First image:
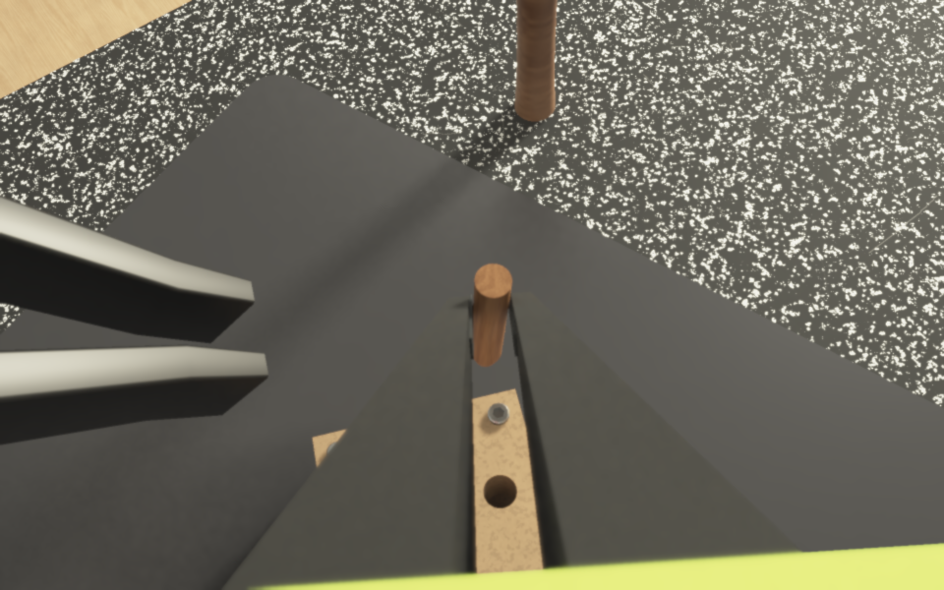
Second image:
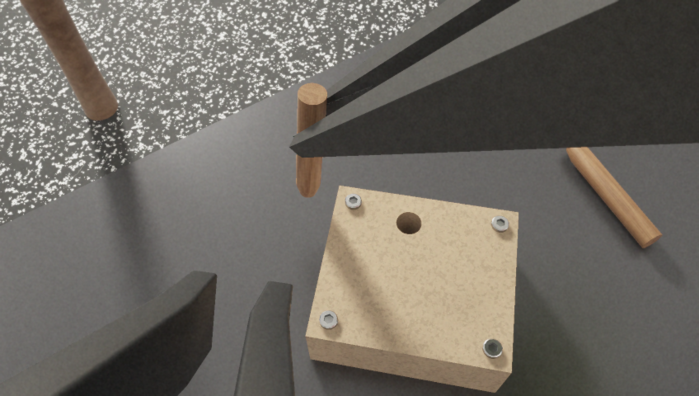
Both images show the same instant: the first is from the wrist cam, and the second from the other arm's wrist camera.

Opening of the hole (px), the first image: x=500, y=491
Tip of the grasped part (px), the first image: x=485, y=357
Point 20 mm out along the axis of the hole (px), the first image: x=497, y=465
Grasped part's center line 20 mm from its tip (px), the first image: x=488, y=325
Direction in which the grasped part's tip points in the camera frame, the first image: [-0.02, 0.42, 0.91]
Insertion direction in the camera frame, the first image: [0.05, 0.47, 0.88]
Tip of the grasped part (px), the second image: x=307, y=190
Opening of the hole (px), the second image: x=408, y=223
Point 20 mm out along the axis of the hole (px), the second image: x=414, y=188
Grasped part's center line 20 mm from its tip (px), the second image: x=309, y=151
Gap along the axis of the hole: 2.5 mm
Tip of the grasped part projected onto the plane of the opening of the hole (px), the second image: x=308, y=194
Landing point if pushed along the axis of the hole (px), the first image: x=485, y=361
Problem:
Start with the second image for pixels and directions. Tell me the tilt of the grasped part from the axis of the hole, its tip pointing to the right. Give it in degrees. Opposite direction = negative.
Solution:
-5
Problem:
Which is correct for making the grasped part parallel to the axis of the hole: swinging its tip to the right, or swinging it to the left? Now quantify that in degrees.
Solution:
5 deg right
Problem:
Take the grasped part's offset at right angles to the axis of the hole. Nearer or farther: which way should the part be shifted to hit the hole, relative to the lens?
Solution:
Nearer
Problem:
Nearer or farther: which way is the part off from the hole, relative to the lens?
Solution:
Farther
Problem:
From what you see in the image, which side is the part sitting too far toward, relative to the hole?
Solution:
The left
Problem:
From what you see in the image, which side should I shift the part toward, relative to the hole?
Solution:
The right
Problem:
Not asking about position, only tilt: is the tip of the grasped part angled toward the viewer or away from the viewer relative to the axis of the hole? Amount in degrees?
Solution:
2 deg toward
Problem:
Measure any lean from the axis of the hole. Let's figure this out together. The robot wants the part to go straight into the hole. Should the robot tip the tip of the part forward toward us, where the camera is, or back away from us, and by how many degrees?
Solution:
Back away from us, 2 degrees.
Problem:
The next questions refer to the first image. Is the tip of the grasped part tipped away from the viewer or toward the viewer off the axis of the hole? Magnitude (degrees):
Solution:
4 deg away
